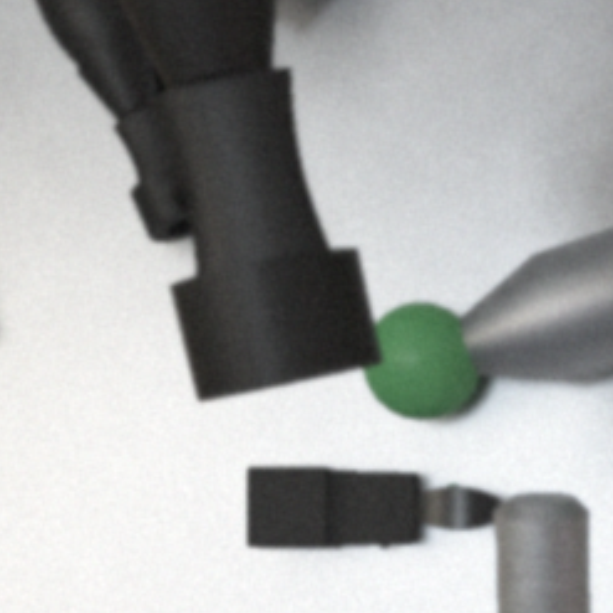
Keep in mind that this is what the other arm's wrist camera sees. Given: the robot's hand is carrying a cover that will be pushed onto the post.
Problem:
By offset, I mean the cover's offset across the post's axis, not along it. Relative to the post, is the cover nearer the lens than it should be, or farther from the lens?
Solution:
Farther
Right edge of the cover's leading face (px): (384, 364)
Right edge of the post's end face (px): (576, 496)
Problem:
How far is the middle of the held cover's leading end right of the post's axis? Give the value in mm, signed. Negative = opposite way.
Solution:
-20.2
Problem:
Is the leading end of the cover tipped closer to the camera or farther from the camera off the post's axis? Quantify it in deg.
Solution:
6 deg closer
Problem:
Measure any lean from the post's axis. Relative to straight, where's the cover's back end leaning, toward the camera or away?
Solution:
It's leaning away from the camera.
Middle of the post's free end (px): (542, 497)
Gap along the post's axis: 8.6 mm
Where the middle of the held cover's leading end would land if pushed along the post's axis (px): (296, 486)
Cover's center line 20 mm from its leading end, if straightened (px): (279, 134)
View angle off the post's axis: 79 deg
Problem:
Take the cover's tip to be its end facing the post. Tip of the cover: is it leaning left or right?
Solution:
Right.
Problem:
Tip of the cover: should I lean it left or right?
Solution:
Left.
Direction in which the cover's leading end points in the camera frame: [0.21, 0.97, 0.14]
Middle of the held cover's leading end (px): (291, 383)
